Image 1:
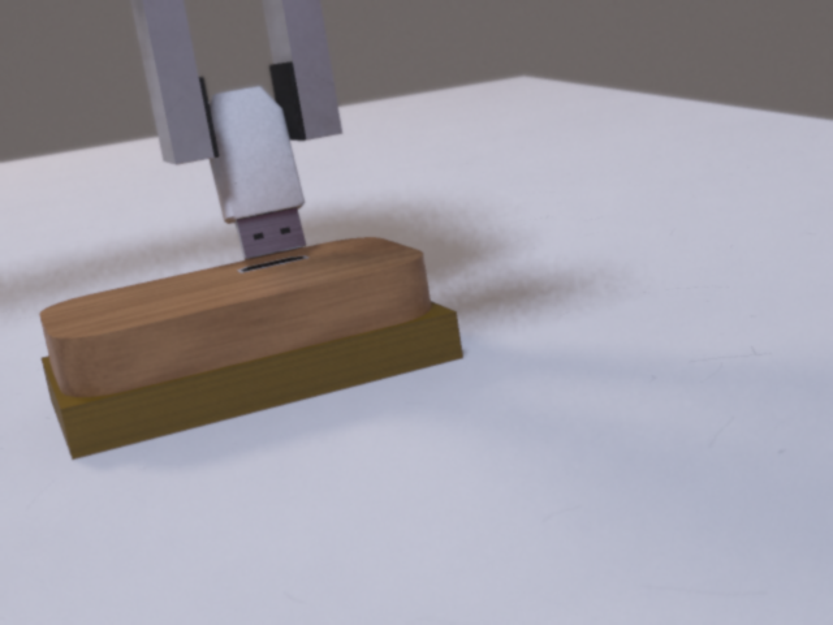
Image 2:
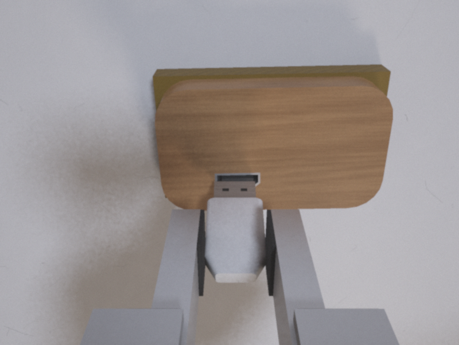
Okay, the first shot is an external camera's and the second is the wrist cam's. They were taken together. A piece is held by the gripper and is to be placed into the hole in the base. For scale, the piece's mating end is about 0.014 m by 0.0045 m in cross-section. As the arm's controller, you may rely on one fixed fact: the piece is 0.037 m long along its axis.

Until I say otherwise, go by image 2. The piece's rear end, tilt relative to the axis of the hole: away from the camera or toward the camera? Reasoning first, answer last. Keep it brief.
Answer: If it were straight, the piece would be seen about 29° from end-on
It's seen about 45° from end-on
Its rear end leans 45 - 29 = 16° away from the camera, so its tip points toward the camera
=> away
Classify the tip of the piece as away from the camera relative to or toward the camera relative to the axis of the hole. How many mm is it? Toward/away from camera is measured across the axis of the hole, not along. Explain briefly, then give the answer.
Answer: Image 2: tip at (234, 185), hole at (237, 181)
Image 1: tip at (274, 253), hole at (272, 263)
Let g be the gap along the axis, d the offset away from image 2's camera, and s the offset to the right in image 2
s ≈ -1.1 mm
In image 2 it looks 1.4 mm out along the axis: 0.48 g + 0.88 d + 0.01 s = 1.4
In image 1 it looks 2.1 mm out along the axis: 0.98 g + 0.17 d - 0.04 s = 2.1
Solving: g = 2.0 mm, d = 0.5 mm
=> away, 0.5 mm
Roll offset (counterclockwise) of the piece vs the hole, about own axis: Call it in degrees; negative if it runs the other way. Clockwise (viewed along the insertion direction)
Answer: -1
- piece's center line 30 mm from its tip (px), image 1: (243, 123)
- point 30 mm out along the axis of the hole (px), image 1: (247, 129)
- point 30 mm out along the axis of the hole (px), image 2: (239, 231)
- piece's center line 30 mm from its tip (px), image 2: (235, 257)
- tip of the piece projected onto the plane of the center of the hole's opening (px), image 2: (234, 182)
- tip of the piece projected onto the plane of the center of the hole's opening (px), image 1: (276, 262)
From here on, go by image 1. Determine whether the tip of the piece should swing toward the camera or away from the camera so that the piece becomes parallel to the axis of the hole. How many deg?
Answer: away, 15 degrees
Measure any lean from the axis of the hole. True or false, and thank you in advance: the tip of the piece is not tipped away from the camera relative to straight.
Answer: True
